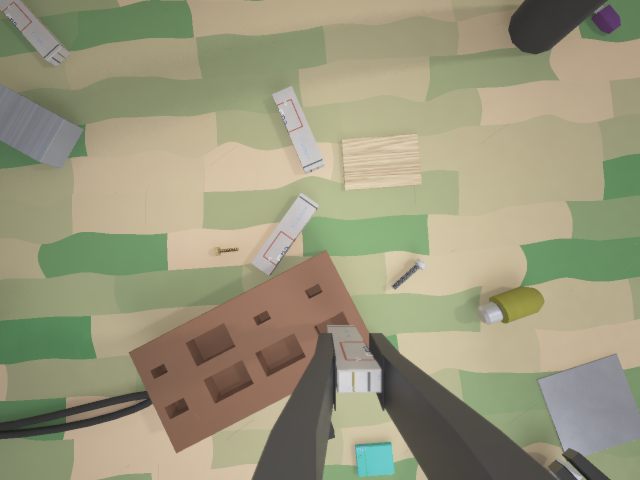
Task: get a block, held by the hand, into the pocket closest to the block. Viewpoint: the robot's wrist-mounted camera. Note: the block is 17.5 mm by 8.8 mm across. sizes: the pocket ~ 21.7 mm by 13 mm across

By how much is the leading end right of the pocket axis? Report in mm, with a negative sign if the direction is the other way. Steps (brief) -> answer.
Leading end at [340, 331], pocket at [332, 328]
Gap along the axis ≈ 13.6 mm
Pushed straight in, it lands at [339, 326]
Its miss has a component of 7.0 px right
Scale that way ≈ 1.45 px/mm
Offset = 7.0 / 1.45 = 4.8 mm
Final answer: 4.8

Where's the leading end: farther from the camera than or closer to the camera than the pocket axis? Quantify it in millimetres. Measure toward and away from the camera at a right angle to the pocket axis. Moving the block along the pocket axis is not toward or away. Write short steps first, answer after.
Leading end at [340, 331], pocket at [332, 328]
Gap along the axis ≈ 13.6 mm
Pushed straight in, it lands at [339, 326]
Its miss has a component of 1.1 px closer to the camera
Scale that way ≈ 1.46 px/mm
Offset = 1.1 / 1.46 = 0.8 mm
Final answer: 0.8 mm closer

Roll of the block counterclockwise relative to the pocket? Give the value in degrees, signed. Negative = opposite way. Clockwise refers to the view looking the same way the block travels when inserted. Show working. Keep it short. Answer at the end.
Across its leading end, its midline runs from [327, 331] to [353, 331]
Matched to the pocket, that would run from [329, 337] to [351, 325]
So it's rolled about 28° clockwise
Final answer: -28
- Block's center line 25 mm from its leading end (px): [345, 344]
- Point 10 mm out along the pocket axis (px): [333, 332]
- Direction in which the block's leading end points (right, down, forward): [-0.02, 0.05, 1.00]
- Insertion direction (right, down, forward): [0.03, 0.04, 1.00]
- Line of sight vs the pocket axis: 15 degrees
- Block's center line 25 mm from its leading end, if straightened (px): [342, 344]
